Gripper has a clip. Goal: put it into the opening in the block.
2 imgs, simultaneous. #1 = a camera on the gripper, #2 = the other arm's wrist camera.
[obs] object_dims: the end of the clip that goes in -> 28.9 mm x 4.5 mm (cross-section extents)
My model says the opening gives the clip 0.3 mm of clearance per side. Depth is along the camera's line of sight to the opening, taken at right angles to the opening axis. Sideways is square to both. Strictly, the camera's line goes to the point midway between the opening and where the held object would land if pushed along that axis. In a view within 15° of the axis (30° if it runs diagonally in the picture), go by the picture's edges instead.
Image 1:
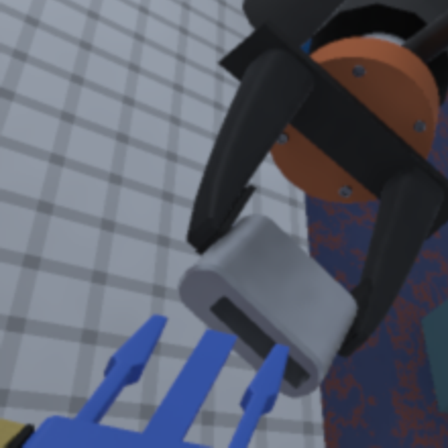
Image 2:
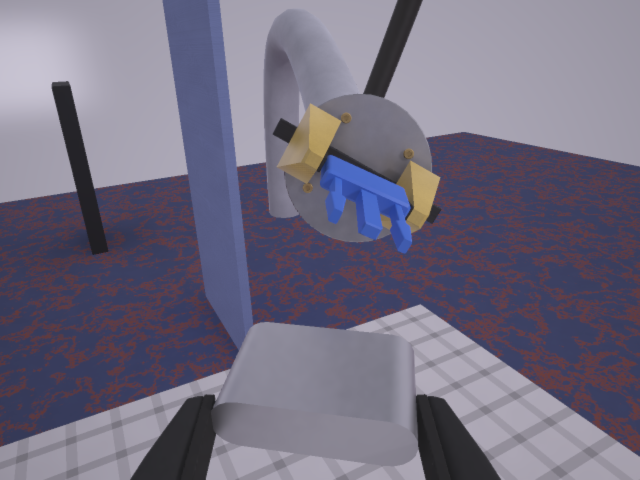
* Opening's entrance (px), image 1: (260, 342)
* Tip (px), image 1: (218, 340)
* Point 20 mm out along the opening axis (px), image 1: (219, 401)
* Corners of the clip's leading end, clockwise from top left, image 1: (152, 313), (290, 347), (281, 366), (144, 334)
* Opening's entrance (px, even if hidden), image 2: (315, 343)
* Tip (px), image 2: (370, 231)
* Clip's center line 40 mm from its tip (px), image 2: (363, 182)
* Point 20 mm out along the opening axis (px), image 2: (326, 300)
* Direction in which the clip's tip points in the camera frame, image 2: [-0.04, 0.46, -0.89]
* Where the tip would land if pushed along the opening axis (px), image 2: (363, 288)
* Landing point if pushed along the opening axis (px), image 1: (283, 260)
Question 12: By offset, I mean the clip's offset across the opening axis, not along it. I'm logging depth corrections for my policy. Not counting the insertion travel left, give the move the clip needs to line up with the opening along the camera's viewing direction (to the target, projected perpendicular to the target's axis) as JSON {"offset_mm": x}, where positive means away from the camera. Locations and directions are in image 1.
{"offset_mm": 20.0}
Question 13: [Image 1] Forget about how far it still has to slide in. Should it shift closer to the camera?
No
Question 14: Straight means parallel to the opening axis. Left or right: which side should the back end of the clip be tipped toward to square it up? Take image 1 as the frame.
Left
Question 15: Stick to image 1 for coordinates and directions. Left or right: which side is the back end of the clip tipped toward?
Right
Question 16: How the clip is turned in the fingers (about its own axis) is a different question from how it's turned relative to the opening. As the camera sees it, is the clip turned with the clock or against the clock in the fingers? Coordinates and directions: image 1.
with
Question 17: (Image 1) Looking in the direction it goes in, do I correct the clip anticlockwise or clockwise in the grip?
anticlockwise
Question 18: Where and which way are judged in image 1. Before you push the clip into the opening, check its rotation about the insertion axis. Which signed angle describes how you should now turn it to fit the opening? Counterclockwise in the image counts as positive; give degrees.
-25°
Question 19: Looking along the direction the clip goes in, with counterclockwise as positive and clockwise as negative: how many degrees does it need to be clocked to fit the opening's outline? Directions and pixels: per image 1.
-25°
